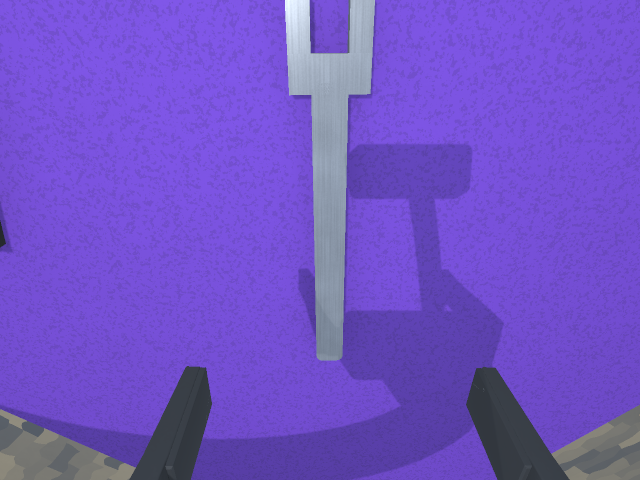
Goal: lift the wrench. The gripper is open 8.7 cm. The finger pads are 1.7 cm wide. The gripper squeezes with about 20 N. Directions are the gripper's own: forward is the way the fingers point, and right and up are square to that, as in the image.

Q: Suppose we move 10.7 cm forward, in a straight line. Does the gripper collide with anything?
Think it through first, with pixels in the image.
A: Path of the gripper's tip: [340, 385] to [329, 238]
Height above the table: 14.3 cm to 3.6 cm
Nothing is in the way.
Answer: No.

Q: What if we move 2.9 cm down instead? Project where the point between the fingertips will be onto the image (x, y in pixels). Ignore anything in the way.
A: [336, 441]

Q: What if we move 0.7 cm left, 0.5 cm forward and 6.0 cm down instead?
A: [316, 477]

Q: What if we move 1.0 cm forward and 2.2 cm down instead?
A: [336, 405]
